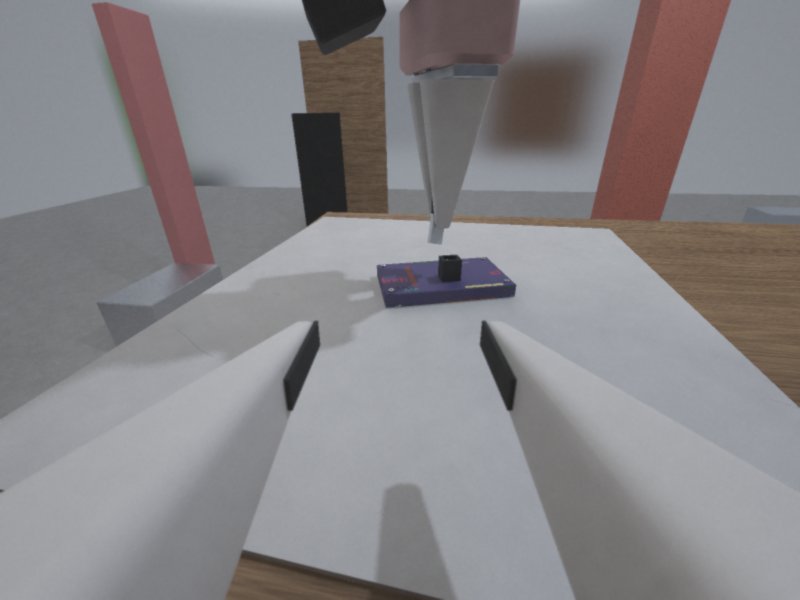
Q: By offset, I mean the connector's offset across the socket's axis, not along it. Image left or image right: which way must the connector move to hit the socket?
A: Image right

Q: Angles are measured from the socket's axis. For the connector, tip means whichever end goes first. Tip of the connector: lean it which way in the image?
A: Right

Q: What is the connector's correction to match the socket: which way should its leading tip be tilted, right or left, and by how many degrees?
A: Right, 6 degrees

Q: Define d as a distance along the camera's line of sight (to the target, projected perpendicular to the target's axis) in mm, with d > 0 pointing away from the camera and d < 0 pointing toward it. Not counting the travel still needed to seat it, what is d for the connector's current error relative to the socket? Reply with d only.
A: 7

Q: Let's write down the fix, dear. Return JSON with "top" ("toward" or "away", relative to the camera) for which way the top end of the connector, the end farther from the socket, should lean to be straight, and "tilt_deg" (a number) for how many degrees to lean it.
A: {"top": "toward", "tilt_deg": 15}

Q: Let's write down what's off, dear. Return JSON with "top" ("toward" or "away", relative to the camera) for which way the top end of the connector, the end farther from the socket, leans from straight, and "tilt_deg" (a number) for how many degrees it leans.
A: {"top": "away", "tilt_deg": 15}

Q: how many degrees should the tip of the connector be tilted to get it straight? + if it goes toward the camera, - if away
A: -15°
